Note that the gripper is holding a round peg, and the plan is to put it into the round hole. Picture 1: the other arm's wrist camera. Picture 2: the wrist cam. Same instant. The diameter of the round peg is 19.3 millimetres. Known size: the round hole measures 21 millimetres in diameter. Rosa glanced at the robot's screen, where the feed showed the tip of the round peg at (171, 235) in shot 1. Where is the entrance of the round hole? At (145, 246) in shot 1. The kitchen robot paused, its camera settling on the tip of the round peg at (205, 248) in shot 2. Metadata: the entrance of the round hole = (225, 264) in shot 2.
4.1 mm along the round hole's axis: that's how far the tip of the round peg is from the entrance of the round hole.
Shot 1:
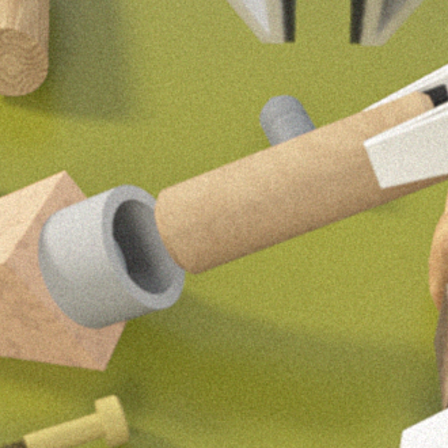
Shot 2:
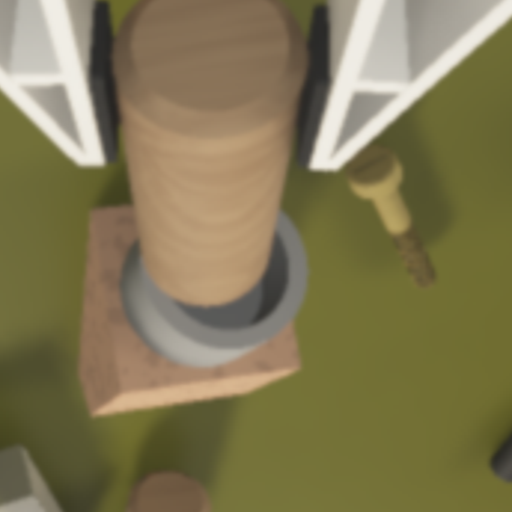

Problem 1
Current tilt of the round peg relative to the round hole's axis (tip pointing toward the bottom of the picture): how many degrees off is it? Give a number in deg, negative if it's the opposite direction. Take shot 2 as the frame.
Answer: +4
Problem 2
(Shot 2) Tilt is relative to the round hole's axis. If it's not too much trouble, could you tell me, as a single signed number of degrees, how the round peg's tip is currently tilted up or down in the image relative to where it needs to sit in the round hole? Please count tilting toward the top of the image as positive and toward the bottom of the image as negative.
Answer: -4°
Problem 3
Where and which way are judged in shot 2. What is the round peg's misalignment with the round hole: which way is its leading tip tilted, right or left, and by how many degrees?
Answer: Right, 15 degrees
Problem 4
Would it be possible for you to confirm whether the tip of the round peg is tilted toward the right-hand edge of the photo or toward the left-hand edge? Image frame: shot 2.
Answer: It is tilted toward the right-hand edge.
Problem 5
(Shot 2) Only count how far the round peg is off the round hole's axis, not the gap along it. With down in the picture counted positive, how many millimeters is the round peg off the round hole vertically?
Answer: -1 mm
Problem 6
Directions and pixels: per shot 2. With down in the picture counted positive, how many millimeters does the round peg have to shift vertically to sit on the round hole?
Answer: 1 mm
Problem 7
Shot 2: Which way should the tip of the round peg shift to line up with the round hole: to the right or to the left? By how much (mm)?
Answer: 4 mm right
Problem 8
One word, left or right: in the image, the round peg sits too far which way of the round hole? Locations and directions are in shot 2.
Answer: left
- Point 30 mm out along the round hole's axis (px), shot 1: (266, 202)
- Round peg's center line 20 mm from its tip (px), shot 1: (258, 202)
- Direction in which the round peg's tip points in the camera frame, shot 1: [-0.93, 0.34, 0.13]
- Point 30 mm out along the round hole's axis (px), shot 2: (292, 207)
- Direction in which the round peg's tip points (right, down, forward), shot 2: [-0.03, 0.15, 0.99]
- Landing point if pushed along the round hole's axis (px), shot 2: (198, 255)
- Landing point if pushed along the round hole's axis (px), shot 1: (156, 241)
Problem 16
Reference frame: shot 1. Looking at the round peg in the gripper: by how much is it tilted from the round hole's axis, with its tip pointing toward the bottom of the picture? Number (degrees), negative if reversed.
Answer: +1
